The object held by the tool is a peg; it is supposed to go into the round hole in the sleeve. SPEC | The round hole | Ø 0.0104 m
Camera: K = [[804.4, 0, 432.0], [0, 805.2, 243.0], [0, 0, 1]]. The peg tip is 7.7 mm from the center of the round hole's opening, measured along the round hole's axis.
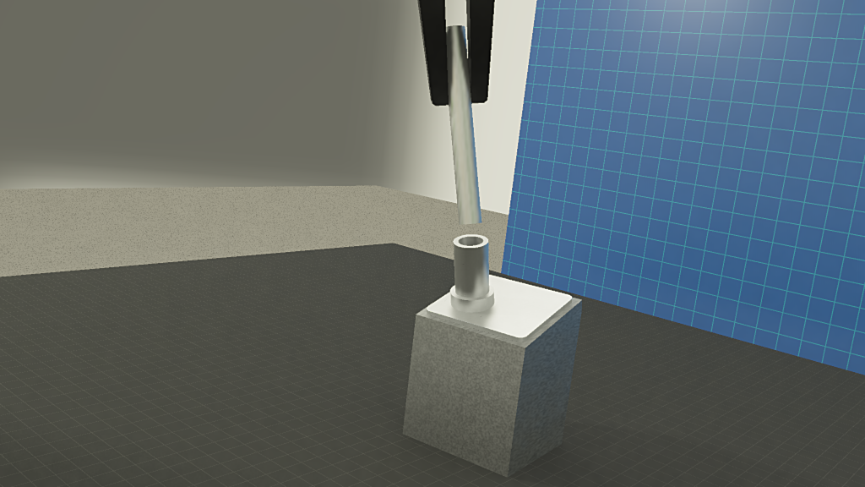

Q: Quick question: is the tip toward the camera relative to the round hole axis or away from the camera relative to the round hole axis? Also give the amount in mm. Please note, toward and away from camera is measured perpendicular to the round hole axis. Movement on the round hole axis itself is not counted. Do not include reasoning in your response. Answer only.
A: toward, 0.4 mm
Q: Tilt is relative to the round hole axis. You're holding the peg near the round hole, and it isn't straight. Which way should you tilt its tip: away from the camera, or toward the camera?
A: away
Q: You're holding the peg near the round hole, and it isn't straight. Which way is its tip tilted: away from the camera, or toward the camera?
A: toward
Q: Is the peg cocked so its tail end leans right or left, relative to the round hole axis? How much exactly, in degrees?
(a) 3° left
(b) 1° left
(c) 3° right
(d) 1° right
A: a
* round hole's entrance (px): x=470, y=241
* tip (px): x=470, y=223
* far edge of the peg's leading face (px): x=470, y=223
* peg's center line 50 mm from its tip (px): x=459, y=99
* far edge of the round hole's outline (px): x=470, y=236
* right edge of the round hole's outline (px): x=483, y=240
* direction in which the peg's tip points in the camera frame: [0.09, 1.00, 0.04]
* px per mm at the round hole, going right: 2.5
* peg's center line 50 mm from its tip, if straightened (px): x=466, y=100
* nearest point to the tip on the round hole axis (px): x=470, y=223
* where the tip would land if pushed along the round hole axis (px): x=470, y=241
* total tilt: 20°
